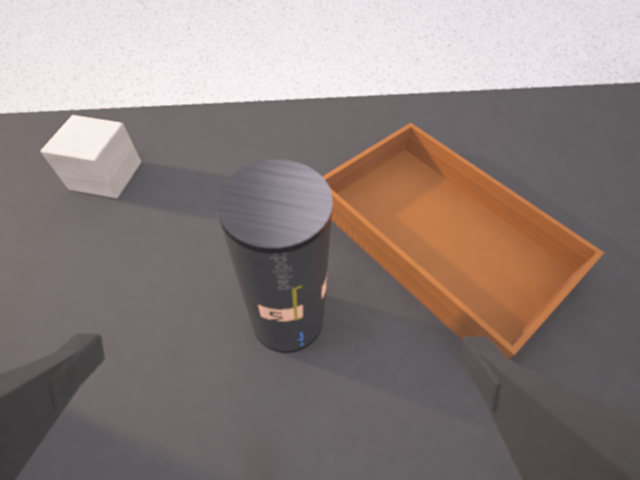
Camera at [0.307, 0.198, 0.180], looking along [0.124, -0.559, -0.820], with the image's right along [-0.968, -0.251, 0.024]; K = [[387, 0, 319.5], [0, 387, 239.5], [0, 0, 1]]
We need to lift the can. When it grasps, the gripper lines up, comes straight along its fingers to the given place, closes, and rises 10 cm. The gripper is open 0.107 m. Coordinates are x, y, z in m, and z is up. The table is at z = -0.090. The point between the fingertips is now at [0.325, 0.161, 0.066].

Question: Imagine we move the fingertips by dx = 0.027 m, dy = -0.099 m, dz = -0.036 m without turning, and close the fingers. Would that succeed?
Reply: Yes
